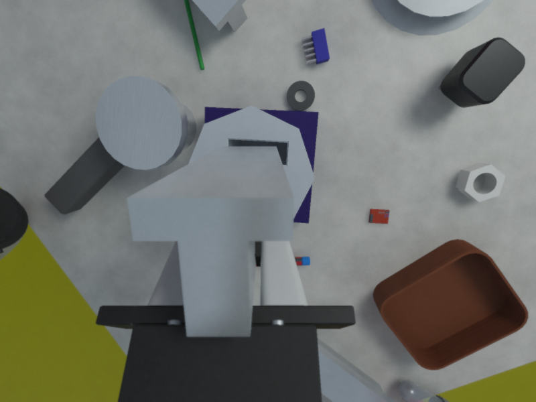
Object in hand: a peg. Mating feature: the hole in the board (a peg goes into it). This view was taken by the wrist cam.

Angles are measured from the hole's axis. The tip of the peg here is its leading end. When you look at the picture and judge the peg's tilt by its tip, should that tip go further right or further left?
The tip should go further right.

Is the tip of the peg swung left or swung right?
It's swung left.

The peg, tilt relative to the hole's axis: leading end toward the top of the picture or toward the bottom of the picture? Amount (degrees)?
Up, 2.8°

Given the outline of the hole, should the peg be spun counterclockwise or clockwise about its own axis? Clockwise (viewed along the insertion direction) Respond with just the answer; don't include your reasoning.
Clockwise

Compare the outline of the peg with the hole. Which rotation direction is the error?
Counterclockwise
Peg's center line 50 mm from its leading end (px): [243, 189]

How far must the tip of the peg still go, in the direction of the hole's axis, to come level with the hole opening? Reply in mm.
Can't tell exactly from nearly end-on: probably 3 to 26 mm. A side view would settle it.
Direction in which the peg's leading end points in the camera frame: [0.00, -0.27, 0.96]
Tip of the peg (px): [249, 173]
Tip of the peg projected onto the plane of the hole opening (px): [251, 171]
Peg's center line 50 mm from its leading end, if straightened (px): [234, 185]
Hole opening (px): [256, 171]
